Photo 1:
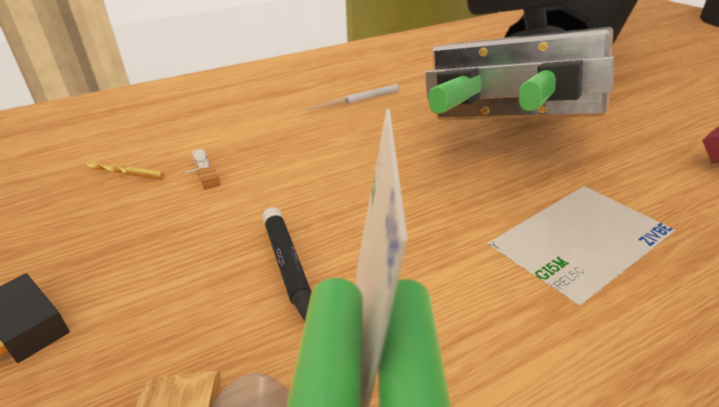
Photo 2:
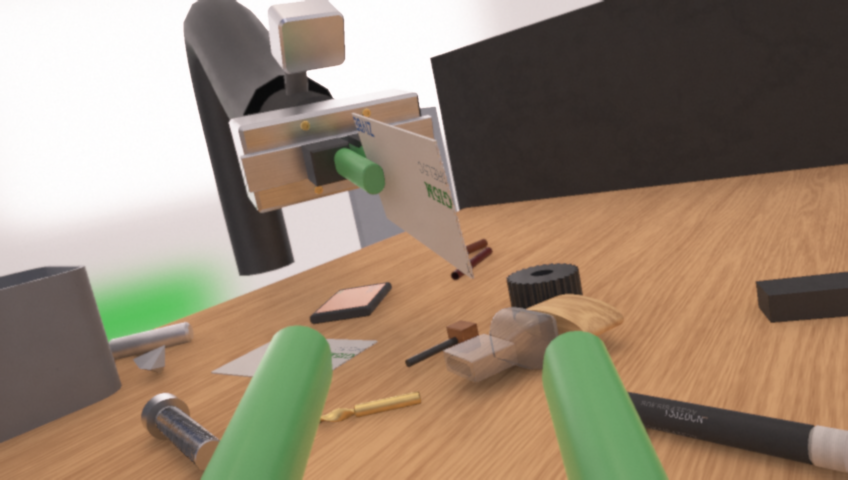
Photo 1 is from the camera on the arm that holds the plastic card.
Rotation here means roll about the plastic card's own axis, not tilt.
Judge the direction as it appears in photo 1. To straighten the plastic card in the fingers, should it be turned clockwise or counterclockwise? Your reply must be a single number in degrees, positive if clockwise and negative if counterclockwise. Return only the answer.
-9.2

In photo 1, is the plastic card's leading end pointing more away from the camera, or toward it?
Away

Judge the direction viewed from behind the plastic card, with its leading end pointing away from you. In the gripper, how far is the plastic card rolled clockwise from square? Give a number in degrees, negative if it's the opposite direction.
+9.2
